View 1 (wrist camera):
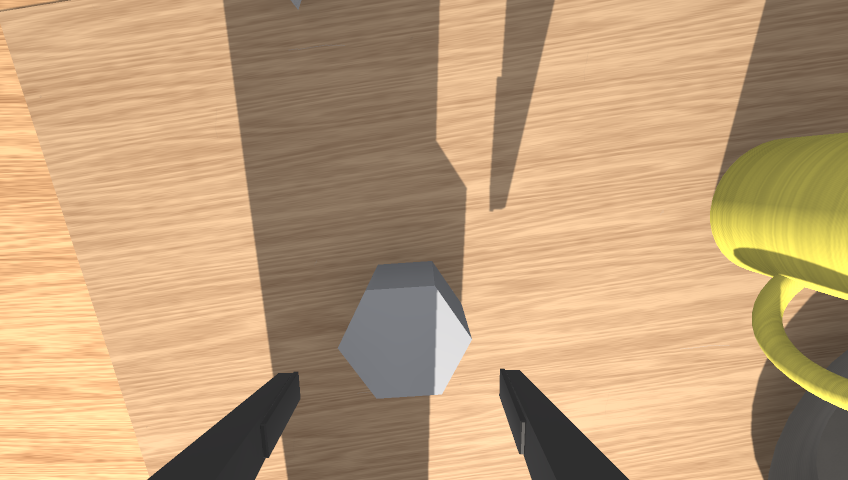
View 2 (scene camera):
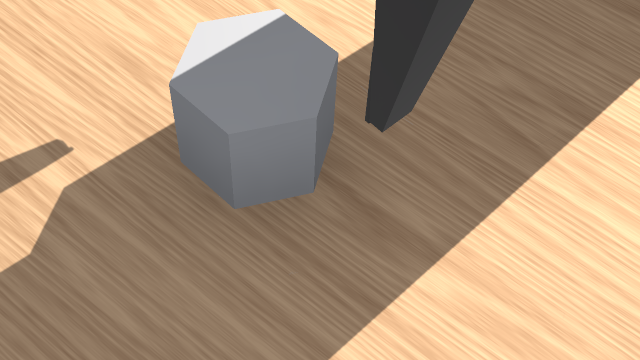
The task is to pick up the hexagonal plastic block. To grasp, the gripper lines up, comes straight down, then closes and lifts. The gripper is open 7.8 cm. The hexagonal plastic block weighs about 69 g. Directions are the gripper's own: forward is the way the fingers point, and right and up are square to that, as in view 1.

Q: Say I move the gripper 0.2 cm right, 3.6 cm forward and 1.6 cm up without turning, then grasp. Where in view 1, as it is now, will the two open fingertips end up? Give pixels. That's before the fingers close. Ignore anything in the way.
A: (325, 311) and (488, 309)

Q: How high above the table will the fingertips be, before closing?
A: 1.1 cm

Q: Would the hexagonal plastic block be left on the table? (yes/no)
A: no

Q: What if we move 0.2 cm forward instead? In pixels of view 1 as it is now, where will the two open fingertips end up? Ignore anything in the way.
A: (301, 382) and (498, 379)

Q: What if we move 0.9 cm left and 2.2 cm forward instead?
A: (295, 357) and (469, 355)
